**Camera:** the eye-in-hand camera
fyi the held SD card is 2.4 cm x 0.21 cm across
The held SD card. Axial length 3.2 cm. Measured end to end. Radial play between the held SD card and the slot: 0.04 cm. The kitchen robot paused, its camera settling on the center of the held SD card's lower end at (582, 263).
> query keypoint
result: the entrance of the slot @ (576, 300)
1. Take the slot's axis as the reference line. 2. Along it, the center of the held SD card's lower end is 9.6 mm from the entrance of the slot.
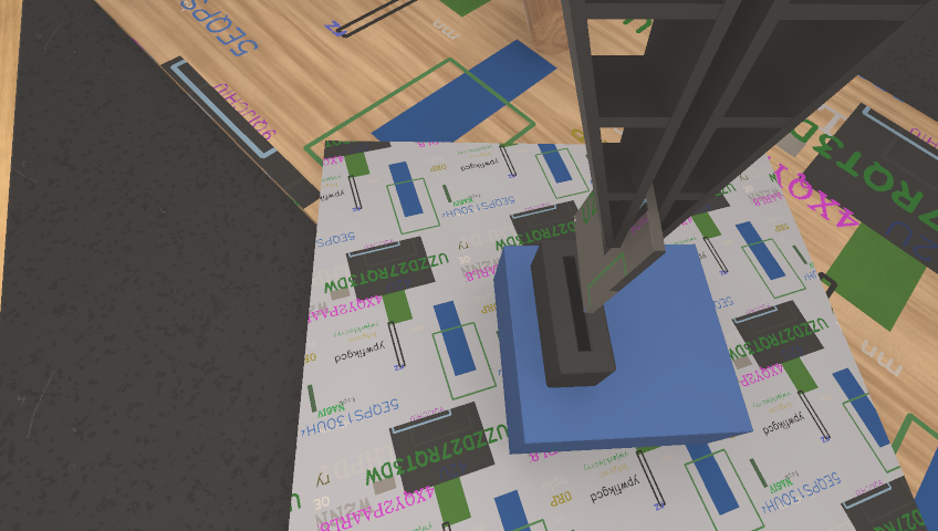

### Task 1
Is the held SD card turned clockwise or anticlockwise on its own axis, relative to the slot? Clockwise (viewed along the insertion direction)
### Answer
clockwise

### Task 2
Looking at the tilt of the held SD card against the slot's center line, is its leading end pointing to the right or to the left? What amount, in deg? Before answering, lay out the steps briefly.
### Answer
Leading end at (582, 263)
10 mm back along its center line: (599, 244)
If it were straight, that would be at (596, 241)
The difference has a component of 2.4 px to the right
At about 4.62 px/mm, that's 2.4 / 4.62 = 0.5 mm
Its tail end leans asin(0.5 / 10) = 3° that way, so its leading end points to the left
Answer: left, 3 deg

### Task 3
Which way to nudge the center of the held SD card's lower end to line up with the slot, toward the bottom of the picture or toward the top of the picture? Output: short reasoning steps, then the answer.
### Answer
Leading end at (582, 263), slot at (576, 300)
Gap along the axis ≈ 9.6 mm
Pushed straight in, it lands at (571, 281)
Its miss has a component of 19.5 px toward the top of the picture
Scale that way ≈ 3.75 px/mm
Offset = 19.5 / 3.75 = 5.2 mm
Answer: down

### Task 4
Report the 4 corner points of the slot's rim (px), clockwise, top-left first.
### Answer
(563, 255), (574, 255), (591, 350), (579, 350)

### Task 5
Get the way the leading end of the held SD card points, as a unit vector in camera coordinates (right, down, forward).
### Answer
[-0.14, 0.40, 0.91]

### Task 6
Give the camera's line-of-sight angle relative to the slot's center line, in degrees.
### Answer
29 deg

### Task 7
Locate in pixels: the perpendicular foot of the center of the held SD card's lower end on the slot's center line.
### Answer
(589, 283)

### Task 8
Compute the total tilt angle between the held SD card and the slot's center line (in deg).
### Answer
5 deg
